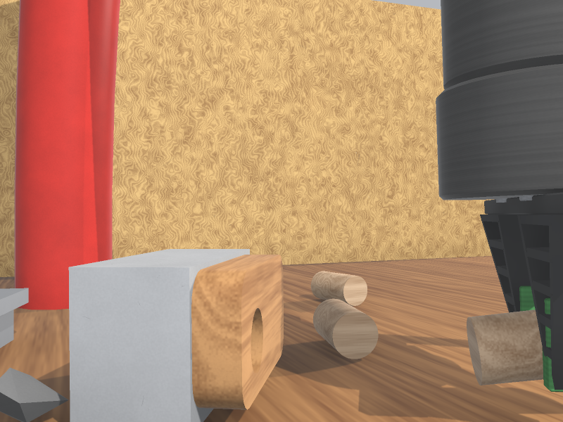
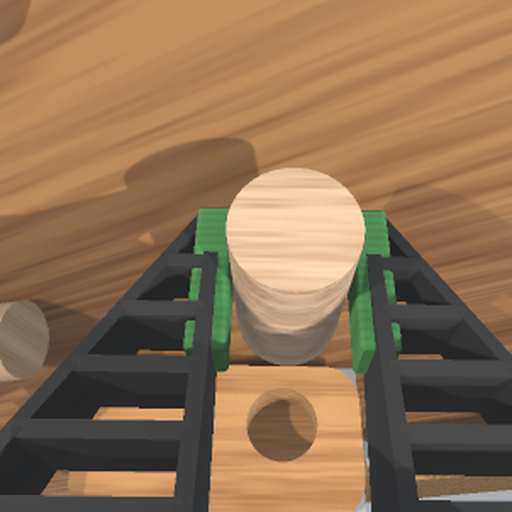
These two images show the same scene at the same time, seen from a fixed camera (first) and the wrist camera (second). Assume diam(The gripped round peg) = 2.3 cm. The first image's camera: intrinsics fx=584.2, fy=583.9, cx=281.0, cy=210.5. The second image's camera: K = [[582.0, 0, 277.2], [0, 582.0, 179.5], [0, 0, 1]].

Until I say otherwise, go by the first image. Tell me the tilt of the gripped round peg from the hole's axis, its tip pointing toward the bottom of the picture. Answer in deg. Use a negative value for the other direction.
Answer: +7
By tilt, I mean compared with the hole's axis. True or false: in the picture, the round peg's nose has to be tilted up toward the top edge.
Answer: True
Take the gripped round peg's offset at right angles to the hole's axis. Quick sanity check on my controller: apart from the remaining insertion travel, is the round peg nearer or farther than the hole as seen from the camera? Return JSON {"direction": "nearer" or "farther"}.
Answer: {"direction": "farther"}
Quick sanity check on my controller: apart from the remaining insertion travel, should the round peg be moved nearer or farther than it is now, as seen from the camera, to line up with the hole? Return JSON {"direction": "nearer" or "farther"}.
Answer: {"direction": "nearer"}
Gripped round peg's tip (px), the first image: (474, 350)
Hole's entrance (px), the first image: (257, 340)
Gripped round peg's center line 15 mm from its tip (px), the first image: (519, 346)
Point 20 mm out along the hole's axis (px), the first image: (312, 341)
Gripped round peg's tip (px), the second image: (287, 315)
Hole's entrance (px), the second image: (282, 423)
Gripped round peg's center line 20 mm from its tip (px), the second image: (290, 282)
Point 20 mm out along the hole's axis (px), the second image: (283, 403)
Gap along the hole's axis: 76 mm
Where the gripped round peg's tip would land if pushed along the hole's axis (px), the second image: (280, 417)
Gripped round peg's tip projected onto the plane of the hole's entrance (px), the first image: (257, 345)
